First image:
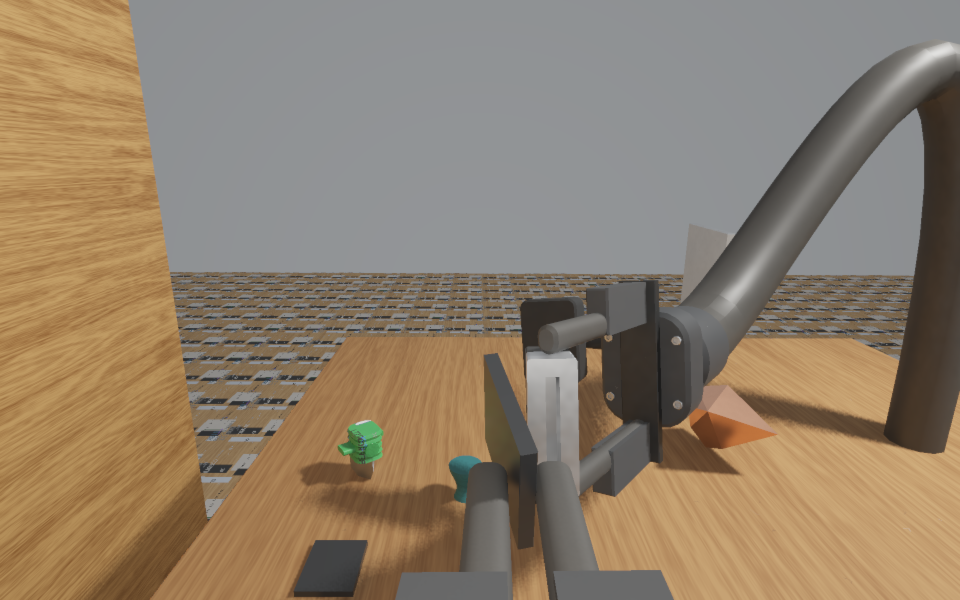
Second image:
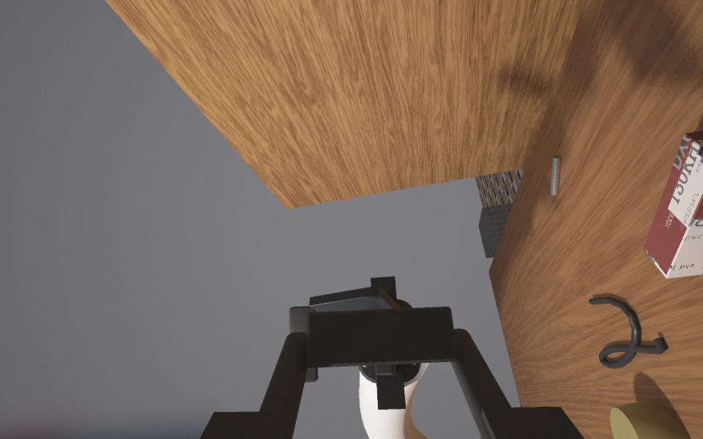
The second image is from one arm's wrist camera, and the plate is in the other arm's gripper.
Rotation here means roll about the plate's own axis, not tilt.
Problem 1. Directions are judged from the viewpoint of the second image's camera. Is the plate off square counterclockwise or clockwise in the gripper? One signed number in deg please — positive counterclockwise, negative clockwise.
1

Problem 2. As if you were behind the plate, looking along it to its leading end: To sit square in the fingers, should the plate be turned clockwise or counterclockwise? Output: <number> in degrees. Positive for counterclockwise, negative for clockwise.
1
